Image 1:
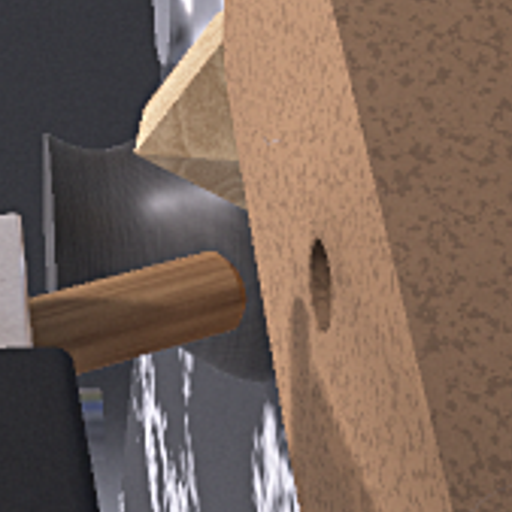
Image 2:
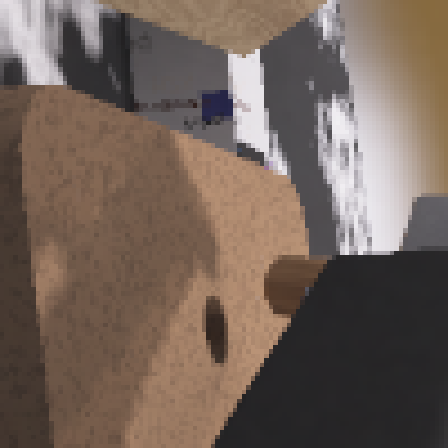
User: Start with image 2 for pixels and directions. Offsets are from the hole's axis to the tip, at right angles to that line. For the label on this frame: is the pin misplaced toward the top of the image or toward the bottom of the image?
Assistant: Top
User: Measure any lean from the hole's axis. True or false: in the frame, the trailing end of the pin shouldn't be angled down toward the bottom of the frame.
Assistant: True
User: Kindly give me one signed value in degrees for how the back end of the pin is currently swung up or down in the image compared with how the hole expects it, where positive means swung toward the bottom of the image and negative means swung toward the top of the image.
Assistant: +9°
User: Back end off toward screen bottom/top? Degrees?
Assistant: Toward screen bottom, 9°
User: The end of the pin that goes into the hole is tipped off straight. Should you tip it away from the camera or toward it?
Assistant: toward
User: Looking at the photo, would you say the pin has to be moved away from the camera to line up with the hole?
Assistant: No
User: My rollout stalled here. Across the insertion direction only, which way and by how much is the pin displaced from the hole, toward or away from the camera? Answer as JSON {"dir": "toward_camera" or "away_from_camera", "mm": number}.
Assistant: {"dir": "away_from_camera", "mm": 3.2}
